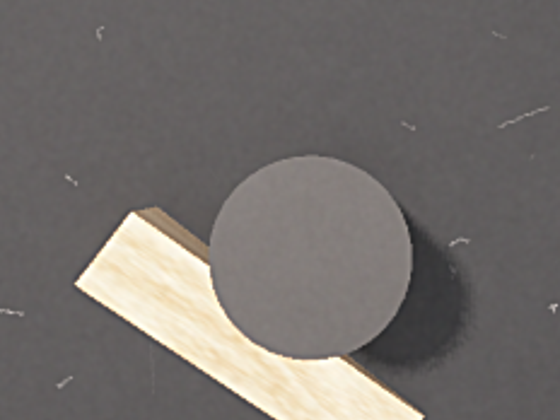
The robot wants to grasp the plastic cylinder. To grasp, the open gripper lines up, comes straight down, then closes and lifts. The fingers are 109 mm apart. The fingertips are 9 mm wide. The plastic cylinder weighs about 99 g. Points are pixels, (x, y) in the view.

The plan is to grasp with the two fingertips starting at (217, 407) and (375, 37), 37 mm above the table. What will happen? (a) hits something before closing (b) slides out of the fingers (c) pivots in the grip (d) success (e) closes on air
d
